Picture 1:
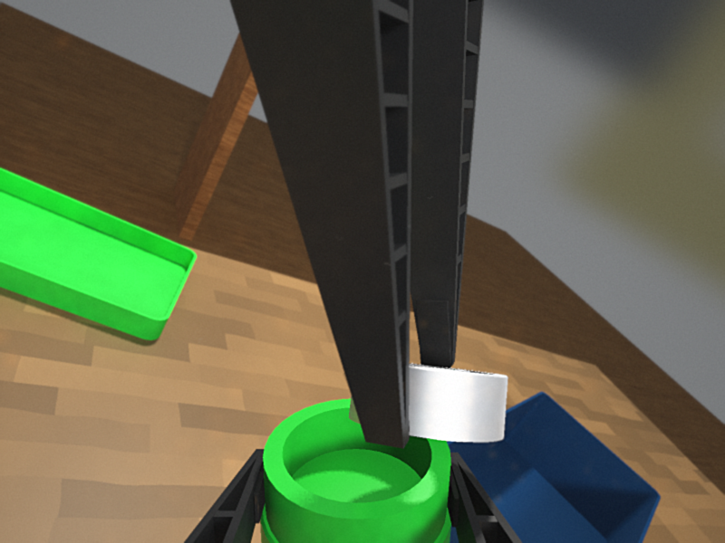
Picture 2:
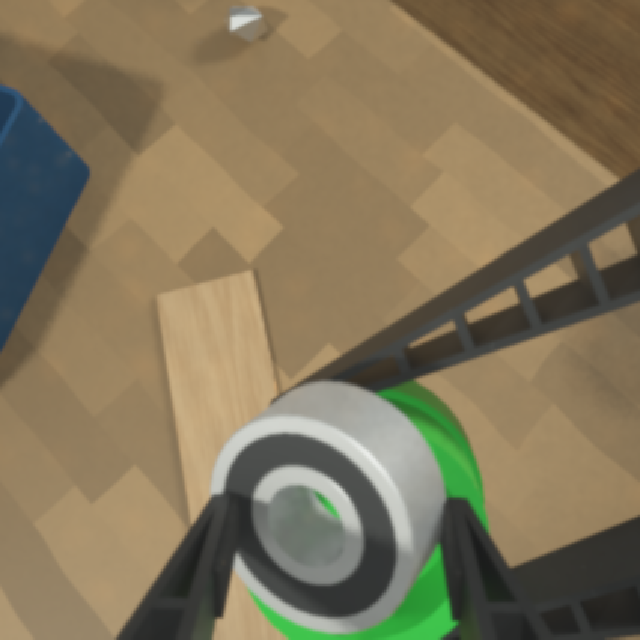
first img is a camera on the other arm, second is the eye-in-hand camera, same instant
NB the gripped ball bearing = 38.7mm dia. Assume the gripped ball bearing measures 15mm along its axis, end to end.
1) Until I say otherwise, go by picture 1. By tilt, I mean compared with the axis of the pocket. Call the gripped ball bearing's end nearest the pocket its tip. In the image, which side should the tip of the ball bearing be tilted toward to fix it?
Right
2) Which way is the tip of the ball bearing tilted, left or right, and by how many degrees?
Left, 3.5 degrees
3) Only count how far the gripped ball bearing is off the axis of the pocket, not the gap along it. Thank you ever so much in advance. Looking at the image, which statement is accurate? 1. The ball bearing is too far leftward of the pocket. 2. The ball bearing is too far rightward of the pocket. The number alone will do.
2
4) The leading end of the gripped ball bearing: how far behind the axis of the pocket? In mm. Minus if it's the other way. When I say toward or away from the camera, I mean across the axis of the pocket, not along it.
-1.8
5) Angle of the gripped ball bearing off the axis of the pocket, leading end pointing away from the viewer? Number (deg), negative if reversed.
-26.6
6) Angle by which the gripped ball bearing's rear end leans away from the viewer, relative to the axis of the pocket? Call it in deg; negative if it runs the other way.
+26.6
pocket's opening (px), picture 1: [357, 448]
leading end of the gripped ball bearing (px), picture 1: [424, 425]
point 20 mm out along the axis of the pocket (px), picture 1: [358, 381]
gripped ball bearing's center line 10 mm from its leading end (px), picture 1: [428, 385]
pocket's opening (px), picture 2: [364, 544]
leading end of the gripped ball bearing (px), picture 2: [345, 483]
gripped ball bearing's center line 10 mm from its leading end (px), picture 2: [319, 511]
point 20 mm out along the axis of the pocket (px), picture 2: [366, 605]
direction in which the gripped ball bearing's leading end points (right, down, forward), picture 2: [0.43, -0.17, 0.89]
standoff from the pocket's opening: 9.5 mm
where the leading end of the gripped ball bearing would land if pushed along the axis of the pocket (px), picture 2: [345, 461]
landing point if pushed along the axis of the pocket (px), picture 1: [422, 457]
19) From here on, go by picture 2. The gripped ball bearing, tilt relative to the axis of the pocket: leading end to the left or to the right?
right
